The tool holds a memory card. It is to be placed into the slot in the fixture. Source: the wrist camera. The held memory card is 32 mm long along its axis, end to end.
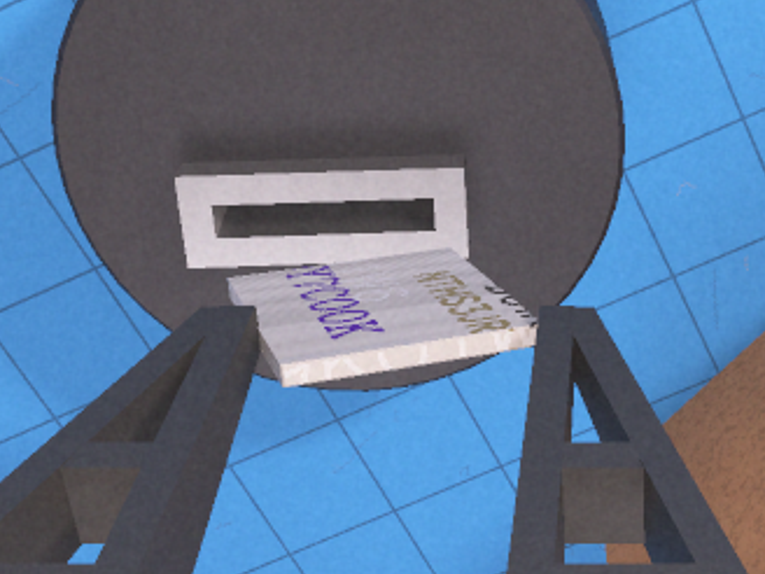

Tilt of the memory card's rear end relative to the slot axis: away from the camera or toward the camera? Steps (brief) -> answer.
Leading end at (342, 271)
30 mm back along its center line: (411, 349)
If it were straight, that would be at (315, 413)
The difference has a component of 71.6 px toward the camera
At about 9.62 px/mm, that's 71.6 / 9.62 = 7.4 mm
Its rear end leans asin(7.4 / 30) = 14° that way, so its leading end points away from the camera
So: toward

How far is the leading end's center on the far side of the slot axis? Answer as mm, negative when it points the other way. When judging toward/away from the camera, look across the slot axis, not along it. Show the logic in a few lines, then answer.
Leading end at (342, 271), slot at (324, 218)
Gap along the axis ≈ 21.8 mm
Pushed straight in, it lands at (357, 192)
Its miss has a component of 32.2 px toward the camera
Scale that way ≈ 7.67 px/mm
Offset = 32.2 / 7.67 = 4.2 mm
So: -4.2

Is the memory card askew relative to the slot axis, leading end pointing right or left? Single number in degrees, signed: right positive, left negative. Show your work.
Leading end at (342, 271)
30 mm back along its center line: (411, 349)
If it were straight, that would be at (315, 413)
The difference has a component of 80.1 px right
At about 11.2 px/mm, that's 80.1 / 11.2 = 7.2 mm
Its rear end leans asin(7.2 / 30) = 14° that way, so its leading end points left
So: -14
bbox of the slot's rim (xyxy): [211, 198, 435, 238]
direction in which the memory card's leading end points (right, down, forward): [-0.38, -0.28, 0.88]
